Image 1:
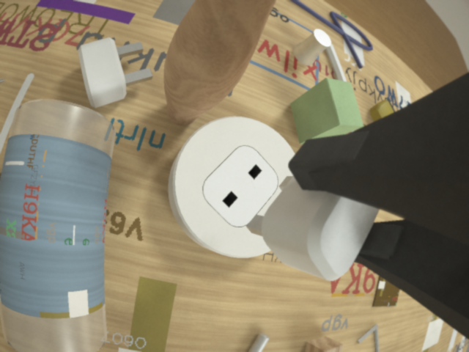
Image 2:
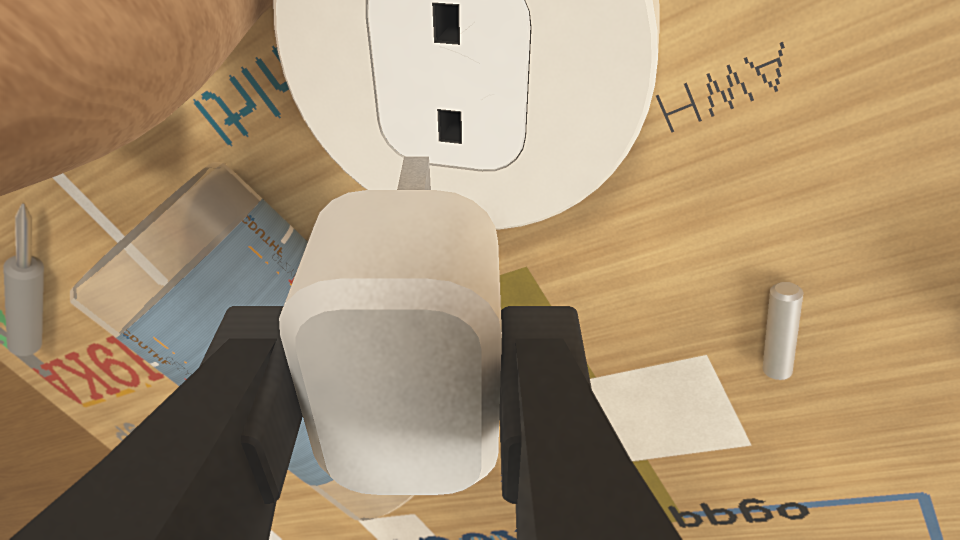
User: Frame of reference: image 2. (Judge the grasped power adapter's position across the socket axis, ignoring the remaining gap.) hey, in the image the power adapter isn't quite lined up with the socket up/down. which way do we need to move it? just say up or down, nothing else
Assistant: up
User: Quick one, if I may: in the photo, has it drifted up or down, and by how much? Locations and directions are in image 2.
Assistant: Down, 12.3 mm
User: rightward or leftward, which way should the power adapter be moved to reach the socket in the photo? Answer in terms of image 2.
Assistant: leftward
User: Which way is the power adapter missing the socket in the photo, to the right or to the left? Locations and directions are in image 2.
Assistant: It's missing it to the right.
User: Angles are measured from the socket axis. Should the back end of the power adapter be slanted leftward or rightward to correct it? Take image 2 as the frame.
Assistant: It should be slanted leftward.
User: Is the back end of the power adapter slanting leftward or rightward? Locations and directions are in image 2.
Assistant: It slants rightward.
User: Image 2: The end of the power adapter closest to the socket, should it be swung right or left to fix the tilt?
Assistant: It should be swung right.
